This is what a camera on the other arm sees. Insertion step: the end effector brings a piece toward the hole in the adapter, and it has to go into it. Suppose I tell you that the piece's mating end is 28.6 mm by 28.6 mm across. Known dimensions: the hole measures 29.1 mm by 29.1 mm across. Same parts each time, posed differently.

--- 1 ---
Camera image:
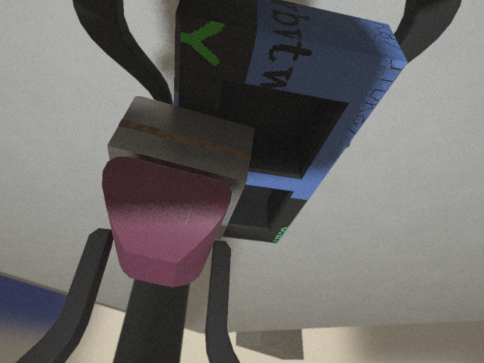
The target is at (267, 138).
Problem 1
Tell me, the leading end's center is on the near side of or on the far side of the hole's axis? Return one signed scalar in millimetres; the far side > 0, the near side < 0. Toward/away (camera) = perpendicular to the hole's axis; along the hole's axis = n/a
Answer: 4

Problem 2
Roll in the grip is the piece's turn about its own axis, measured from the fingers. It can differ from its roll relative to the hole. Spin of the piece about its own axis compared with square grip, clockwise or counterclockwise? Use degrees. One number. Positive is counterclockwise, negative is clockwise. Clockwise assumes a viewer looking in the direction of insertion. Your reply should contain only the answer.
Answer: -4.5

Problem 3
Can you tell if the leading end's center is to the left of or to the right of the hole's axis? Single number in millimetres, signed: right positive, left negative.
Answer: -21

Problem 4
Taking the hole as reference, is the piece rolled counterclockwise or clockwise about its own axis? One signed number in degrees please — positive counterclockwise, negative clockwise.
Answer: -2.7

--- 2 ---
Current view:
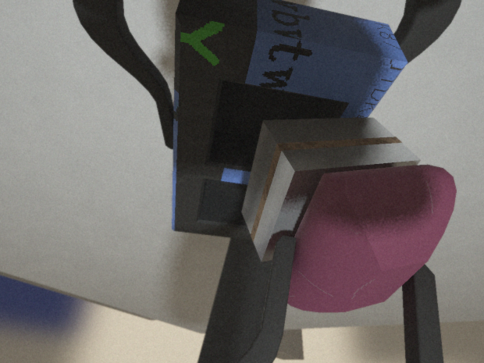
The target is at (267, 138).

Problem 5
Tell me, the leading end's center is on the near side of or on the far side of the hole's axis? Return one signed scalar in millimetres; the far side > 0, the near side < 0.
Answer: 3

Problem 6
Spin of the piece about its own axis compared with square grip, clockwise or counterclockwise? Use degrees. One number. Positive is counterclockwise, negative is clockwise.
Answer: -7.0

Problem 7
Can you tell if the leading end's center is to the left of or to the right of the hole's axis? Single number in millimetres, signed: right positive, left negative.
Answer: 8

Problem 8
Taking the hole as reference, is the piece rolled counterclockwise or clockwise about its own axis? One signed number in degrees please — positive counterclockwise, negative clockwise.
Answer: 0.8

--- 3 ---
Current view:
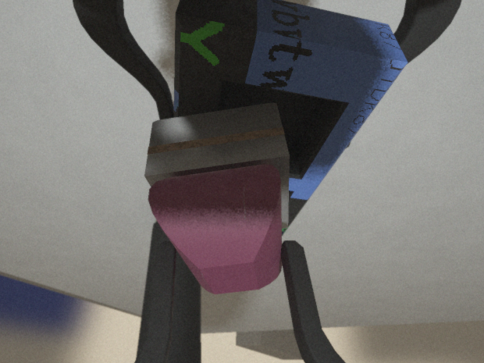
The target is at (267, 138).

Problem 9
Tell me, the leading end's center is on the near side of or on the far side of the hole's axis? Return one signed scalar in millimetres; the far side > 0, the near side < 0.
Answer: 1

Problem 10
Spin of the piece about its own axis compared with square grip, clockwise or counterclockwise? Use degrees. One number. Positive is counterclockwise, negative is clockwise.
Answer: 14.5

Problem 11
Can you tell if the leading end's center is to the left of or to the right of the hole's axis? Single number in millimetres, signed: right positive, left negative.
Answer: -12

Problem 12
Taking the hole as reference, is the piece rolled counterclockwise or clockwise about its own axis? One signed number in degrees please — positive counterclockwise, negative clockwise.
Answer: 18.1

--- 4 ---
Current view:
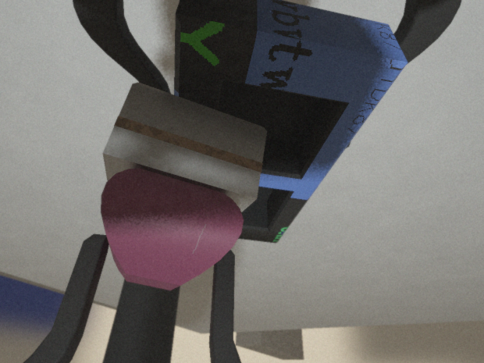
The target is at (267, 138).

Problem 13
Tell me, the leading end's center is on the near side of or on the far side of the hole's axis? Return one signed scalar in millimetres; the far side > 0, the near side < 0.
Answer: -4

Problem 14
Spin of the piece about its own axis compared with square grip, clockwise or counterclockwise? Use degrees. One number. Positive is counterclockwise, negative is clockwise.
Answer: -8.5

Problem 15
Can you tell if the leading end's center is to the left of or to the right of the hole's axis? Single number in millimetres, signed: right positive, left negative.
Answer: -20

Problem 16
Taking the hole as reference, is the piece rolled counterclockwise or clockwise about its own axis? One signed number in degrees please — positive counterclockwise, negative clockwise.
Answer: -9.2

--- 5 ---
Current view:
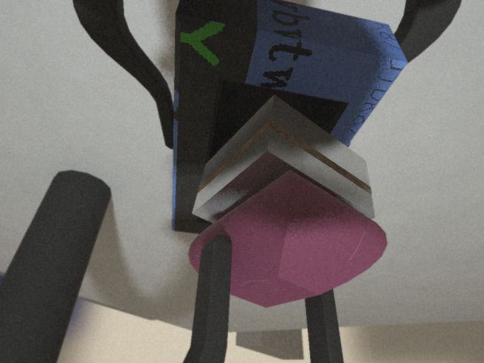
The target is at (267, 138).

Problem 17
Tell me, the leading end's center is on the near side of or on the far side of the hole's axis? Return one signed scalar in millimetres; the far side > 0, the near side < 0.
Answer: 1

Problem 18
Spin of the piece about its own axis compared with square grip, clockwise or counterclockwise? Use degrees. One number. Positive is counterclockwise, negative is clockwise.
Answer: 0.1

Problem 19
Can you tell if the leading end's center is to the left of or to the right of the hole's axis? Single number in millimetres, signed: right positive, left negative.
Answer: 3

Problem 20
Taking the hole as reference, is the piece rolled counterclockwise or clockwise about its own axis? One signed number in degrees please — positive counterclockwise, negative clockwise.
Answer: -23.4

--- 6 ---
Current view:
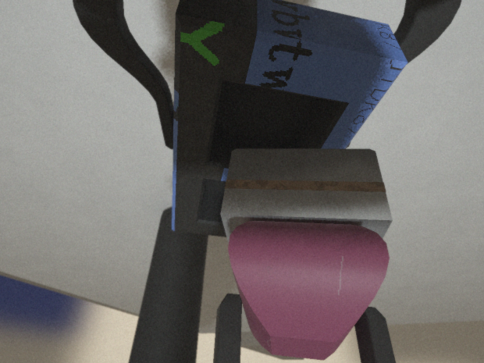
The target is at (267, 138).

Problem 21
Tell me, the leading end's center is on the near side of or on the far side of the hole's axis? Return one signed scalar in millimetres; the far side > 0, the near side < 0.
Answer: 2

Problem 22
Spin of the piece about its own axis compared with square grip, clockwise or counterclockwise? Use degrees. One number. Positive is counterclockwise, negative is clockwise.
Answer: 17.2

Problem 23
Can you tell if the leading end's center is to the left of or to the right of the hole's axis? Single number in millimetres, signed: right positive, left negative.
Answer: 7

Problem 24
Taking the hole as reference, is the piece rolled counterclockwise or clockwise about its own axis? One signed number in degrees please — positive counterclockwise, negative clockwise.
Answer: 17.3

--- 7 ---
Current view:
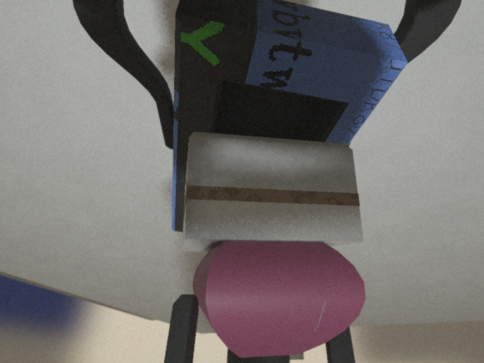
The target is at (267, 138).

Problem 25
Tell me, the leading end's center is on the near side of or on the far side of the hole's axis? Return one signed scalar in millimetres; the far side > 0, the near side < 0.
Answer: -9

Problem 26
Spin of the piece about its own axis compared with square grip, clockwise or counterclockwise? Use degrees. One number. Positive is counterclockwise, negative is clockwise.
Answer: -20.2

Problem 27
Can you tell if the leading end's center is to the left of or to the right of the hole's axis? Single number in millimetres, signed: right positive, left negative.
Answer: -3

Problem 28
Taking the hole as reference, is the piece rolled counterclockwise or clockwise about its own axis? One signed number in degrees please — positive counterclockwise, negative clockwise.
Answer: -0.5
